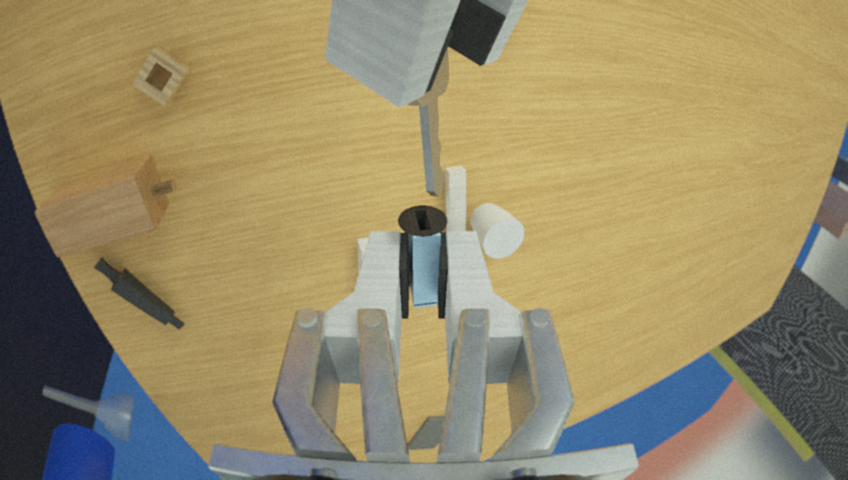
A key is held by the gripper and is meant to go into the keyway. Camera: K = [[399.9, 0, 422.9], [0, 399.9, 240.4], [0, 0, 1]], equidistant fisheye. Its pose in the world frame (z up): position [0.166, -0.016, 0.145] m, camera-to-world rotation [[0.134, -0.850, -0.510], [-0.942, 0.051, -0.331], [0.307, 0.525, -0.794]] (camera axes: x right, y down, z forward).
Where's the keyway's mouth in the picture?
(422, 220)

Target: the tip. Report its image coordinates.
(436, 194)

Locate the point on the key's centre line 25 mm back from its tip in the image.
(429, 107)

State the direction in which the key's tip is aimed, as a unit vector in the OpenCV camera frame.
[0.08, 0.83, 0.56]

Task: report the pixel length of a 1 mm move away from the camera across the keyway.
2.3

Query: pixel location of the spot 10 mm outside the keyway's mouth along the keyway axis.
(422, 190)

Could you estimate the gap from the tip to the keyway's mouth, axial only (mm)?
4.9 mm

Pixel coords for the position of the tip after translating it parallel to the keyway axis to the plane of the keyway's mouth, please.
(435, 208)

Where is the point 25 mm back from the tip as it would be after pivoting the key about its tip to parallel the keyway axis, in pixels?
(438, 112)

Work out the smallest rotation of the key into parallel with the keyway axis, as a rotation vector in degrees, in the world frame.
[2, -9, -2]

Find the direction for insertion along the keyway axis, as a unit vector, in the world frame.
[-0.97, -0.18, -0.15]

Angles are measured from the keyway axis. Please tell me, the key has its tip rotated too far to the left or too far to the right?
Too far to the right.

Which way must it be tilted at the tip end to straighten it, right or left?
left

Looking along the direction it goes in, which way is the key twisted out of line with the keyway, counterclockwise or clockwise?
It's twisted 32° clockwise out of line.

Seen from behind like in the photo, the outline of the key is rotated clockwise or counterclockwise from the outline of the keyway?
clockwise

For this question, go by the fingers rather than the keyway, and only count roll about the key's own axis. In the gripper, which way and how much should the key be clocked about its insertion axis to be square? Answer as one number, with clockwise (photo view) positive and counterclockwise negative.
12°

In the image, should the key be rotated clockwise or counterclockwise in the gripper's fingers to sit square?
clockwise

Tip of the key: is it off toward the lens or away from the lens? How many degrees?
Toward the lens, 8°

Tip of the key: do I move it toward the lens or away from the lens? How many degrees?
Away from the lens, 8°

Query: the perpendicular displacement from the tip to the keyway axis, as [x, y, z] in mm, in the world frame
[-1.5, 5.0, 3.8]

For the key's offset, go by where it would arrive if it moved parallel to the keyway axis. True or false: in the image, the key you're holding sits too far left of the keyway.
False

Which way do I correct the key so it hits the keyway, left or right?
left

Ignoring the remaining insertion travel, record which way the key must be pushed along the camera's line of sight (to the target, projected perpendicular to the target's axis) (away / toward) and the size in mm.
Toward, 5.4 mm

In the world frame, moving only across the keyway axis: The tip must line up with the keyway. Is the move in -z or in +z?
+z
